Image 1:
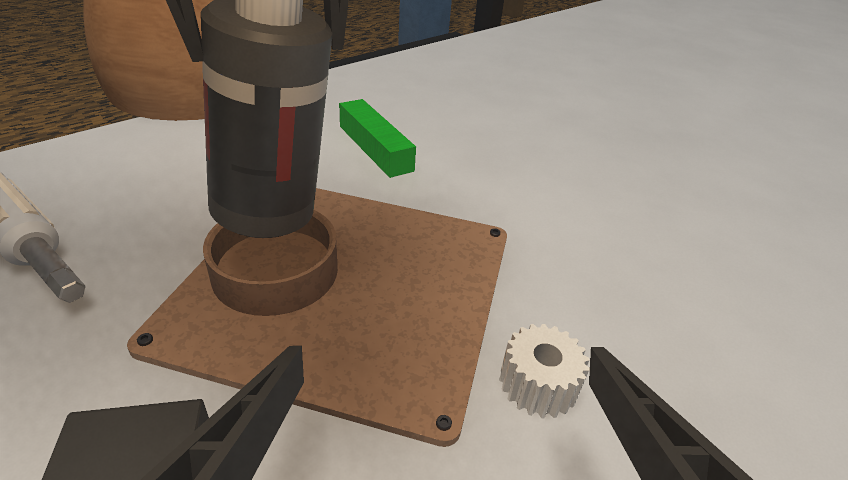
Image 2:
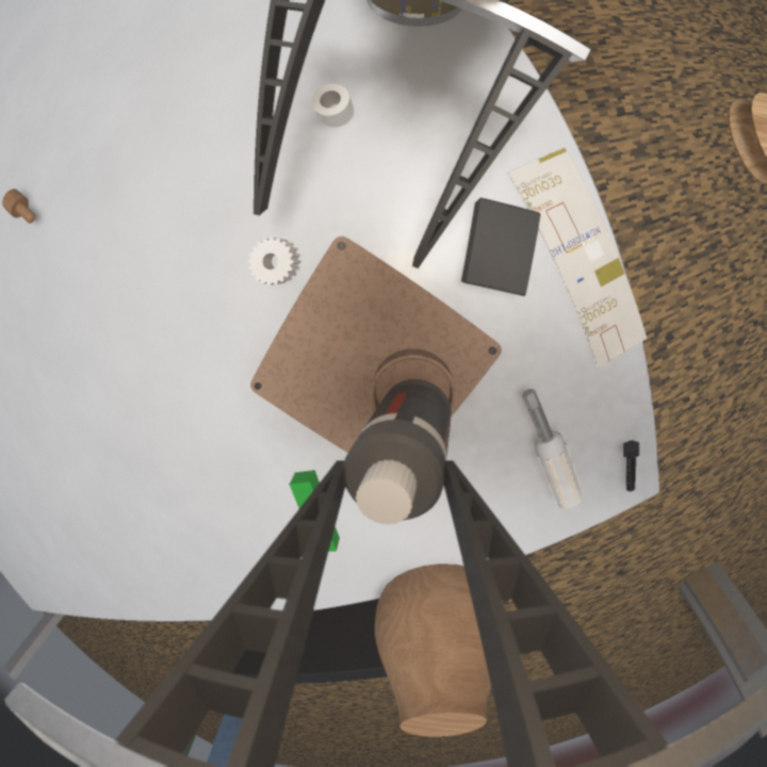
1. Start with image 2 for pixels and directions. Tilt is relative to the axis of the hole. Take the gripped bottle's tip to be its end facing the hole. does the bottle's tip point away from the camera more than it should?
yes
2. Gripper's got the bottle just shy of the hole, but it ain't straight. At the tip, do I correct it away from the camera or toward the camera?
Toward
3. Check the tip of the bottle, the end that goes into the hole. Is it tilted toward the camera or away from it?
Away from it
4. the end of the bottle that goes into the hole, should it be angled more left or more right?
left
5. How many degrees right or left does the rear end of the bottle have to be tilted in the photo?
8° right.
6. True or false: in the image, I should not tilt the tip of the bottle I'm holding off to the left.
False
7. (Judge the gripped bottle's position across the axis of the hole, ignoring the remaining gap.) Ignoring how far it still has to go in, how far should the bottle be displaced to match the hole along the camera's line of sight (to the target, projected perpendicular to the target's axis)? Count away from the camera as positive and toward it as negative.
-3 mm
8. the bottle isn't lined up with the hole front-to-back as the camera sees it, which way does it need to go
forward, toward the camera
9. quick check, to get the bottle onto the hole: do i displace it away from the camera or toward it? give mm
toward the camera, 3 mm
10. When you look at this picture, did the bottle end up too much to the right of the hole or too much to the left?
right
